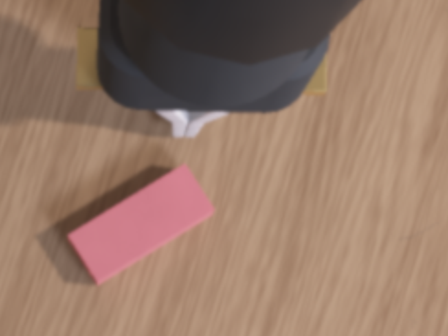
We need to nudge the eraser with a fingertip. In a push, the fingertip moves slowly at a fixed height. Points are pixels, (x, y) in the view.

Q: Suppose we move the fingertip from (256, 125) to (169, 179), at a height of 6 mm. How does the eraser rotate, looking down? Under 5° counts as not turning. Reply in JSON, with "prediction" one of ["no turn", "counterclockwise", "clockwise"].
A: {"prediction": "counterclockwise"}
